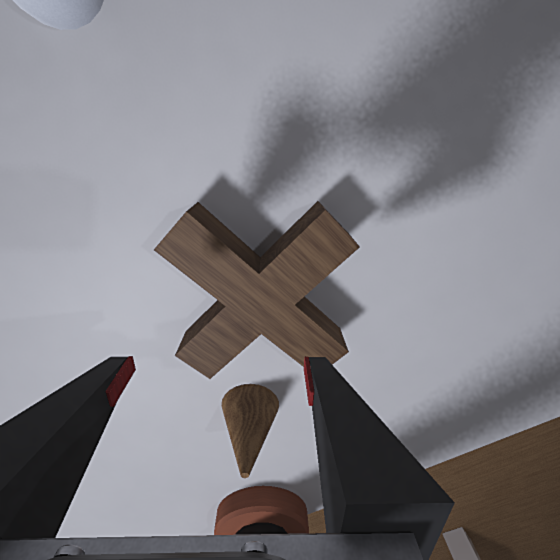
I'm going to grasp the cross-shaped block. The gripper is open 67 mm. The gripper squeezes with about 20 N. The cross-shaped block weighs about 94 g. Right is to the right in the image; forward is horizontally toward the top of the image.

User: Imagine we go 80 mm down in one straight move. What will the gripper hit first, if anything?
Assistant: The cross-shaped block
